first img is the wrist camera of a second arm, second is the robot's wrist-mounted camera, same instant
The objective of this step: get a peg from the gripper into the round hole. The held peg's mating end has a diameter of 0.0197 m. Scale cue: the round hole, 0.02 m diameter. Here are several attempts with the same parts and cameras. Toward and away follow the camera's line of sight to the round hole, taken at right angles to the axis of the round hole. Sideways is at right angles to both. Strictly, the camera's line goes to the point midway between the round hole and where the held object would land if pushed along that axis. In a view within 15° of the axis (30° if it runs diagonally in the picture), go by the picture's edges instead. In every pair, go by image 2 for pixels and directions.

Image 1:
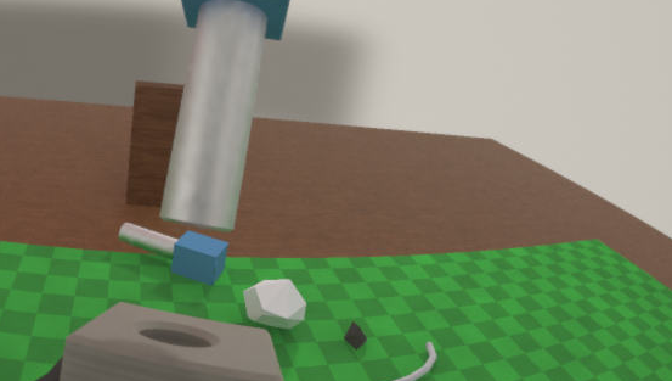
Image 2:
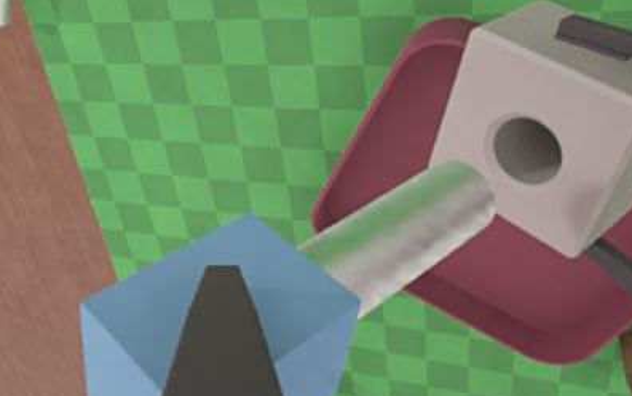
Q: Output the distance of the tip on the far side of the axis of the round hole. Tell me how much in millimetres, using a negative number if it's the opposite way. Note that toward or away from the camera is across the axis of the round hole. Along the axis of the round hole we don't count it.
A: 0.0

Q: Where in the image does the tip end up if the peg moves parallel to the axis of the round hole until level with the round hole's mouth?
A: (522, 154)

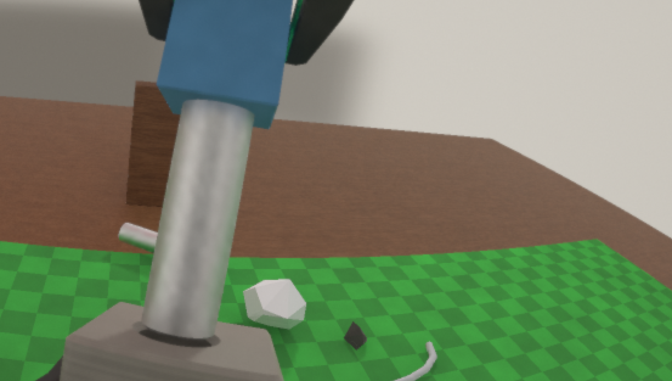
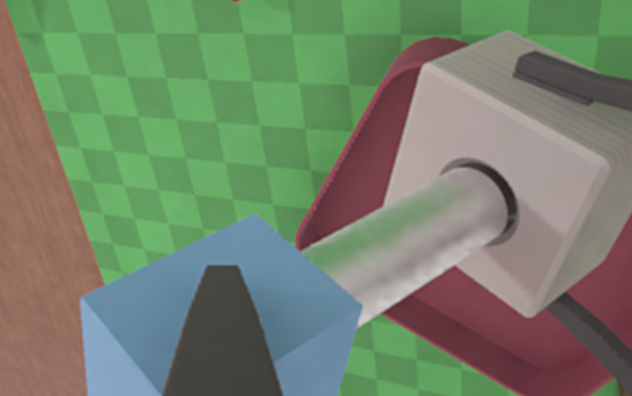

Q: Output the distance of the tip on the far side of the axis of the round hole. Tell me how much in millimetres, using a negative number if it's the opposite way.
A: -0.1

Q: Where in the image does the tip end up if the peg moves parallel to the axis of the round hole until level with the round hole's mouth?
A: (475, 202)

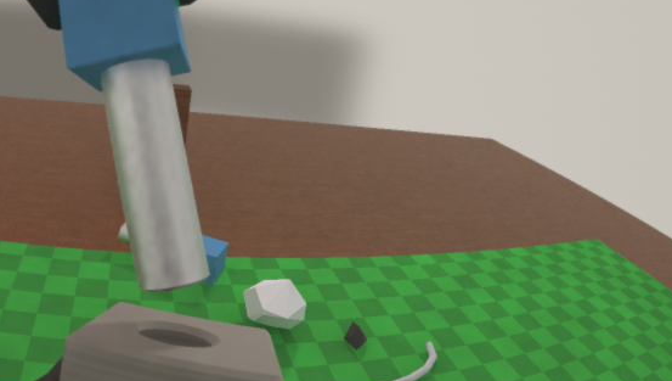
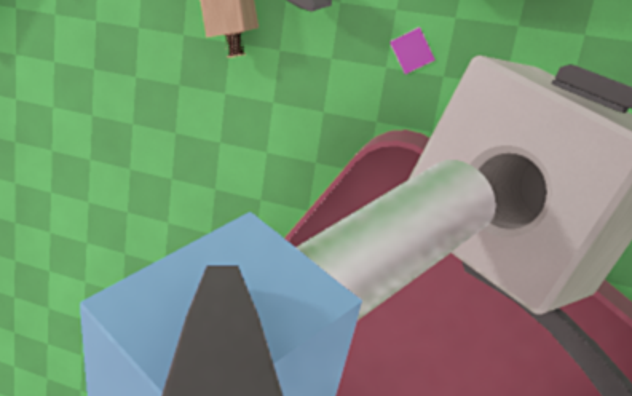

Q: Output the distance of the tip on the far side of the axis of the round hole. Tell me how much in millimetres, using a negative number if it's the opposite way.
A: 5.5

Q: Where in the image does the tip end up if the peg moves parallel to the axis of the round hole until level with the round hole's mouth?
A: (484, 192)

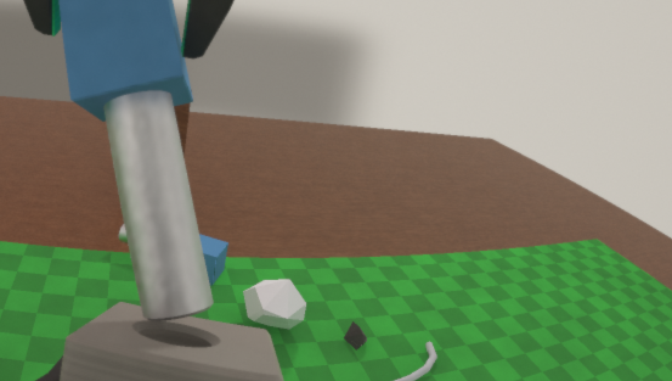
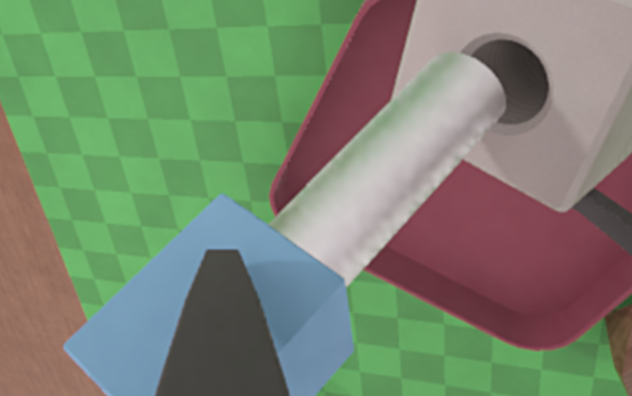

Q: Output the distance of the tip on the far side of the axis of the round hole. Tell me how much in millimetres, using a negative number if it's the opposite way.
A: 3.7

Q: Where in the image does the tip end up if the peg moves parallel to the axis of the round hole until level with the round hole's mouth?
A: (479, 79)
